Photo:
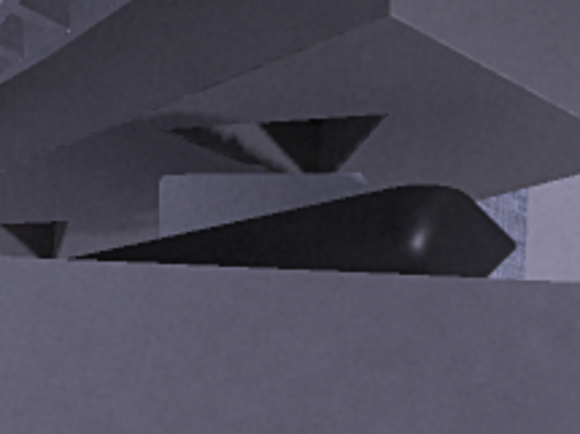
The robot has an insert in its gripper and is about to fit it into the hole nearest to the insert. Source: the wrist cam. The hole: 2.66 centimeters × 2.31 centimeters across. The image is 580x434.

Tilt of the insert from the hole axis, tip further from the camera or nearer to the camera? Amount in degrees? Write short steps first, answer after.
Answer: If it were straight, the insert would be seen about 70° from end-on
It's seen about 67° from end-on
Its tail end leans 70 - 67 = 3° nearer to the camera, so its tip points further from the camera
Final answer: Further, 3 degrees
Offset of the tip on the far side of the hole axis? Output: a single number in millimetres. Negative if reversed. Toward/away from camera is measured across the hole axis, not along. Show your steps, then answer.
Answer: Tip at (260, 195), hole at (287, 147)
Gap along the axis ≈ 5.2 mm
Pushed straight in, it lands at (262, 155)
Its miss has a component of 9.4 px further from the camera
Scale that way ≈ 3.01 px/mm
Offset = 9.4 / 3.01 = 3.1 mm
Final answer: 3.1
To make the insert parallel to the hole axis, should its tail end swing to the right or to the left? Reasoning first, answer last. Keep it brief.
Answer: Tip at (260, 195)
10 mm back along its center line: (262, 272)
If it were straight, that would be at (256, 273)
The difference has a component of 6.1 px to the right
At about 8.26 px/mm, that's 6.1 / 8.26 = 0.7 mm
Its tail end leans asin(0.7 / 10) = 4° that way, so its tip points to the left
Final answer: Left
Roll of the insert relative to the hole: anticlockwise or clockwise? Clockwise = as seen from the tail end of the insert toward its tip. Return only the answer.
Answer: Clockwise
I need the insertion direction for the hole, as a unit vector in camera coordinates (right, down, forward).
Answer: [0.04, -0.96, 0.27]
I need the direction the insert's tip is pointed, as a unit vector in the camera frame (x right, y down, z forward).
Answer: [-0.03, -0.95, 0.31]
